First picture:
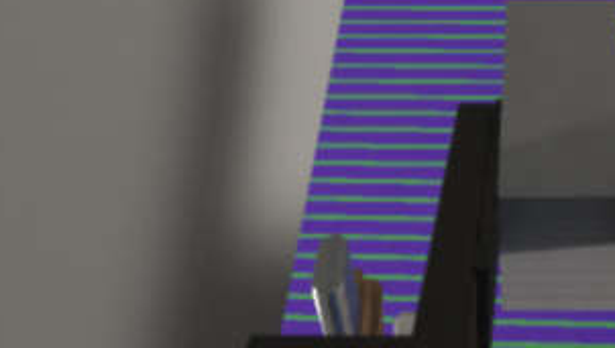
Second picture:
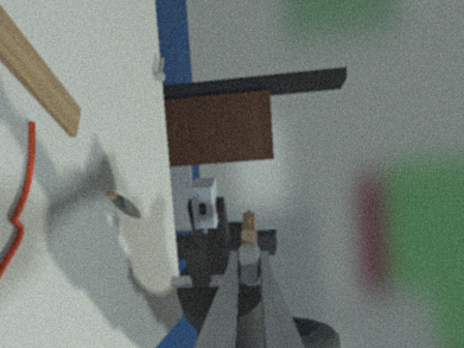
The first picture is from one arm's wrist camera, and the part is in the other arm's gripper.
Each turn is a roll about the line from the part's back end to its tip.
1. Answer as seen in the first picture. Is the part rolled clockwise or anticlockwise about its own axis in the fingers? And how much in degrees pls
0.0°
